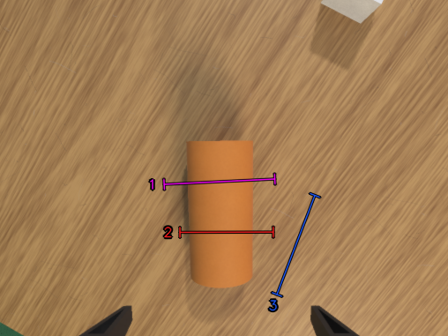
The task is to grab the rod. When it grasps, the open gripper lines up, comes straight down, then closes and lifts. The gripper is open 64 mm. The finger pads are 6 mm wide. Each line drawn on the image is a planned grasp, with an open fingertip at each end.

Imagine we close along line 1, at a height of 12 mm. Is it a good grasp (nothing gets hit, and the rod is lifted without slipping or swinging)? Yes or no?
Yes
